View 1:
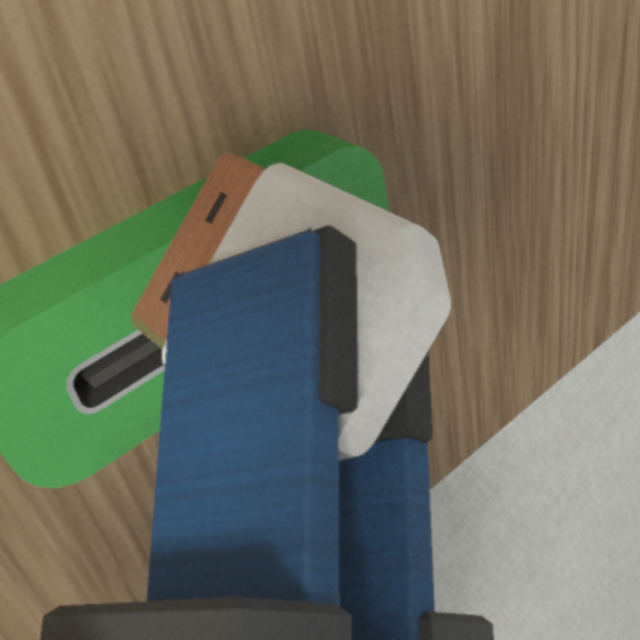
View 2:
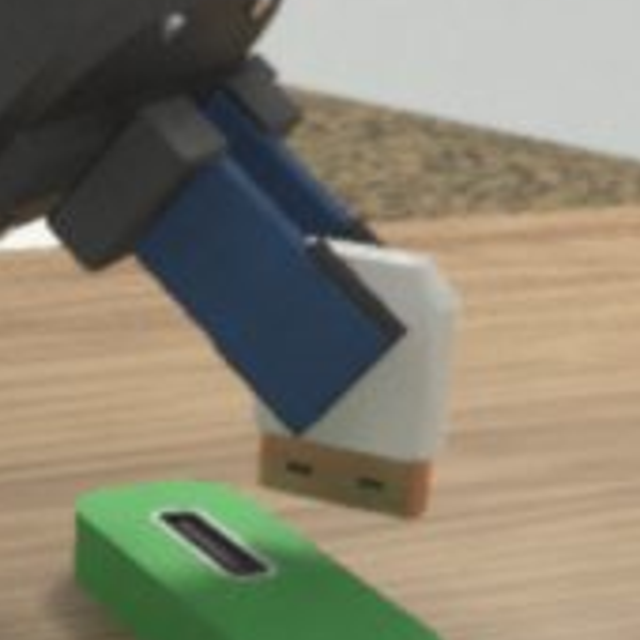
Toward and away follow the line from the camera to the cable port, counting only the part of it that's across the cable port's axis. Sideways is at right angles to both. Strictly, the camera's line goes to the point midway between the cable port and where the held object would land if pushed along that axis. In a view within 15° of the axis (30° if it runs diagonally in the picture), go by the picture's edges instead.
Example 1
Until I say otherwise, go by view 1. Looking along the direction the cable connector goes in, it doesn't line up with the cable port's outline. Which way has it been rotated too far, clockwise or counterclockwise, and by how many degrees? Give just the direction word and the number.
counterclockwise 37.7
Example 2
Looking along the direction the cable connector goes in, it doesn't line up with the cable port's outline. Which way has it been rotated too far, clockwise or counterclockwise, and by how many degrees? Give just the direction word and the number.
counterclockwise 37.7
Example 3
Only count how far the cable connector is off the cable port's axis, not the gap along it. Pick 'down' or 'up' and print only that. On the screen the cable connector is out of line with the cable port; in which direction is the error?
up
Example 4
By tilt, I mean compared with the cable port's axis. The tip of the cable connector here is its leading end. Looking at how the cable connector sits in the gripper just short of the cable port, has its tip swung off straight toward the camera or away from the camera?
Its tip has swung 1.6° toward the camera.
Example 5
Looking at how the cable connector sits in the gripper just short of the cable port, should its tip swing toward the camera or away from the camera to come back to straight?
Its tip should swing 1.6° away from the camera.
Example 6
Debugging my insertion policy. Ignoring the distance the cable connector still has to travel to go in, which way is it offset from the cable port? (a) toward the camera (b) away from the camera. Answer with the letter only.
a
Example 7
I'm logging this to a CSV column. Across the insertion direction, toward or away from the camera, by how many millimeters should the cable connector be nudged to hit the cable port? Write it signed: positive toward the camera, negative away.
-13.0
